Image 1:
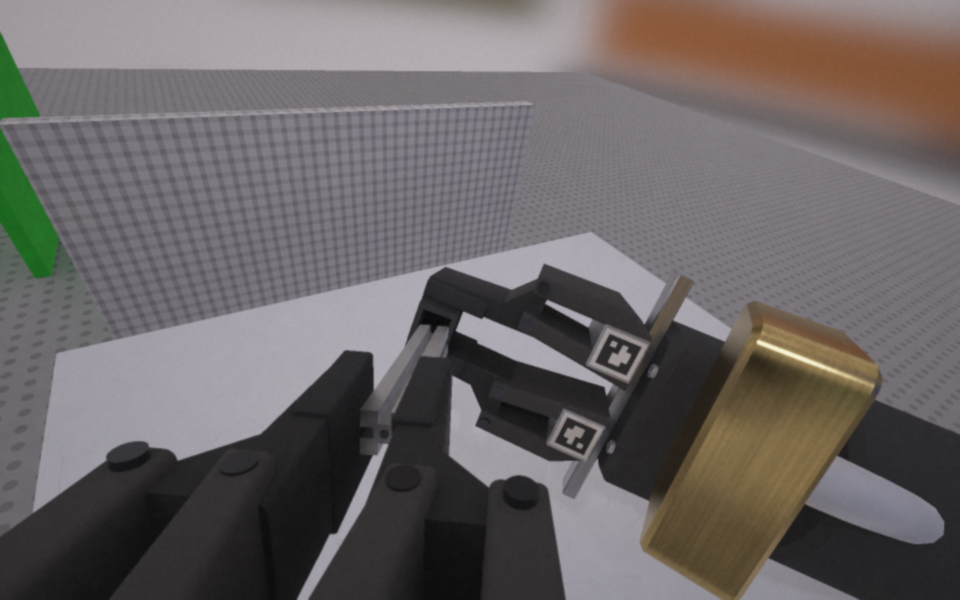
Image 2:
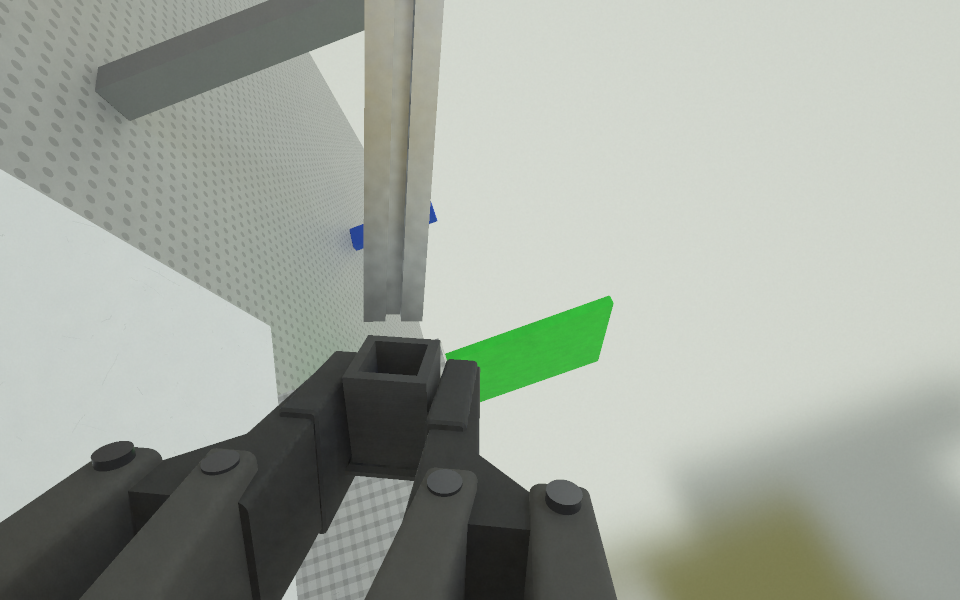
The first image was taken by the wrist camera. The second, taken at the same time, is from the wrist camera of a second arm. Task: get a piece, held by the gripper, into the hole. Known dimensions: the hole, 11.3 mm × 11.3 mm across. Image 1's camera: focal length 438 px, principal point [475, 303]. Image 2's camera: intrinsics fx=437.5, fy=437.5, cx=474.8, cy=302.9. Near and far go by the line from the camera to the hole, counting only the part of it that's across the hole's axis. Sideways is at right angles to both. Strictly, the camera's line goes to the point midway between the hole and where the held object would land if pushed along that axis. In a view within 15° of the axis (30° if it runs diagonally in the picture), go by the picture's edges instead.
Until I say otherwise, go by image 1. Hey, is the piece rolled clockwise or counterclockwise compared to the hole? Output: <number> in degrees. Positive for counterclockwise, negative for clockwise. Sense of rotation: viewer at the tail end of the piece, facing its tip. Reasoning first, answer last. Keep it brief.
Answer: Across its tip, its midline runs from [419, 338] to [447, 340]
Matched to the hole, that would run from [420, 334] to [447, 344]
So it's rolled about 17° counterclockwise
Final answer: 17
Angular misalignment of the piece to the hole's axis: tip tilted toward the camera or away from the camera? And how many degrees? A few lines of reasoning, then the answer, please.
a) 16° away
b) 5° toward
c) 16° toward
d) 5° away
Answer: If it were straight, the piece would be seen about 24° from end-on
It's seen about 19° from end-on
Its tail end leans 24 - 19 = 5° toward the camera, so its tip points away from the camera
Final answer: d
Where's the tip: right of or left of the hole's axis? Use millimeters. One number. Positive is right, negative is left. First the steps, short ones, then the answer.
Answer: Tip at [433, 339], hole at [432, 327]
Gap along the axis ≈ 11.8 mm
Pushed straight in, it lands at [438, 327]
Its miss has a component of 5.7 px right
Scale that way ≈ 2.65 px/mm
Offset = 5.7 / 2.65 = 2.2 mm
Final answer: 2.2
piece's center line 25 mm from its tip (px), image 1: [420, 364]
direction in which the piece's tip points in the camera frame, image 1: [0.06, -0.21, 0.98]
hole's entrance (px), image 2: [394, 357]
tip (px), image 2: [392, 308]
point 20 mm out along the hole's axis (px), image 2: [389, 262]
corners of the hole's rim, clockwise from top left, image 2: [375, 340], [428, 344], [417, 375], [357, 371]
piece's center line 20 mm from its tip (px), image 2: [395, 198]
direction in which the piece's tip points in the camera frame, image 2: [-0.11, 0.90, 0.42]
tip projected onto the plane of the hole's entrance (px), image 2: [395, 363]
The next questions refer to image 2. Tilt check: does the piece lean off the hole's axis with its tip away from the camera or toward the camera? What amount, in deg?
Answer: 0°
